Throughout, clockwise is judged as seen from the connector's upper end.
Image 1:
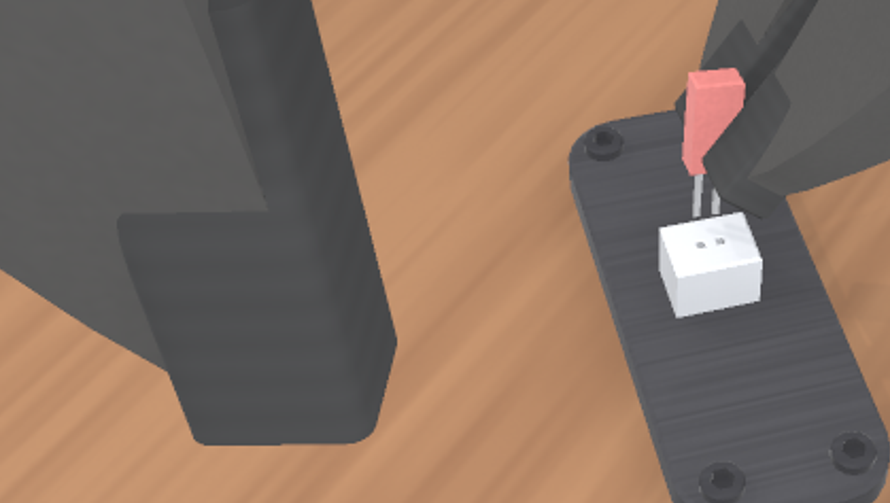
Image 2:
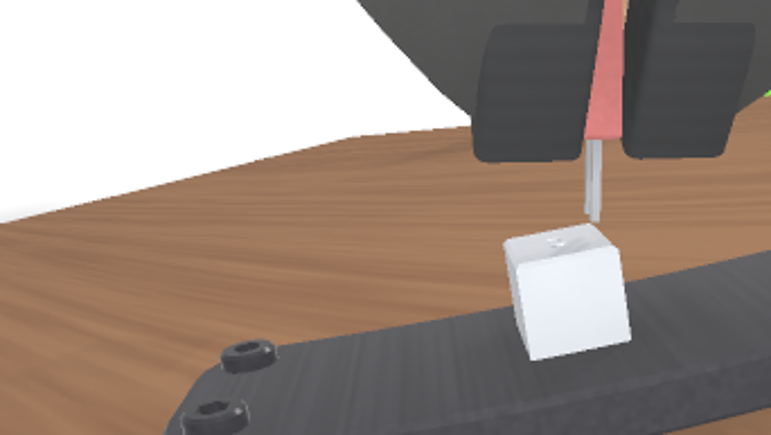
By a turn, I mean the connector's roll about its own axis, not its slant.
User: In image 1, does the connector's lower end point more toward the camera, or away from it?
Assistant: Away

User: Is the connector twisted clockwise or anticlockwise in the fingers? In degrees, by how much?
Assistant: 0.0°
